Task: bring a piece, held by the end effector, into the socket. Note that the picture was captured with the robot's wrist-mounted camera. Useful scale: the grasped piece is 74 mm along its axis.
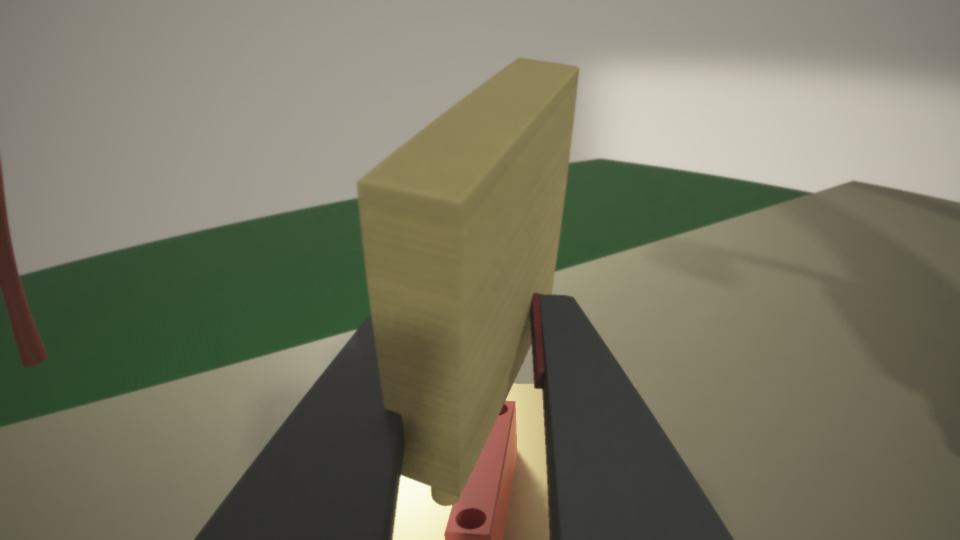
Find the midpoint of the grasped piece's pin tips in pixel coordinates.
[482, 421]

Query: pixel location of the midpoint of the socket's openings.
[485, 457]

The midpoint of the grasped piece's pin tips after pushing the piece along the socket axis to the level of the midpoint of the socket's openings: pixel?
[485, 457]

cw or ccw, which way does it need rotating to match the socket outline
ccw

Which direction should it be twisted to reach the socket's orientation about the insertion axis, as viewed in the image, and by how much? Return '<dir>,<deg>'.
counterclockwise,13

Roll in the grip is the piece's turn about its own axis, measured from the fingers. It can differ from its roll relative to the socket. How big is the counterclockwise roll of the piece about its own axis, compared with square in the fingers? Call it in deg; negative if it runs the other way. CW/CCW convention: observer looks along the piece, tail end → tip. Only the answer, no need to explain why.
-20

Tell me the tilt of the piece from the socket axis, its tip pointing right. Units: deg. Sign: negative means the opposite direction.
-4

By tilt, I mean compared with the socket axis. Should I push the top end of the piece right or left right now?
Left

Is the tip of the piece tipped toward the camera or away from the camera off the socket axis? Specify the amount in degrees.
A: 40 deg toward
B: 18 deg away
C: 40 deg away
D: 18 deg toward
B

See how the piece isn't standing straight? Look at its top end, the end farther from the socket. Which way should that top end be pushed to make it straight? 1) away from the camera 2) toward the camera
1
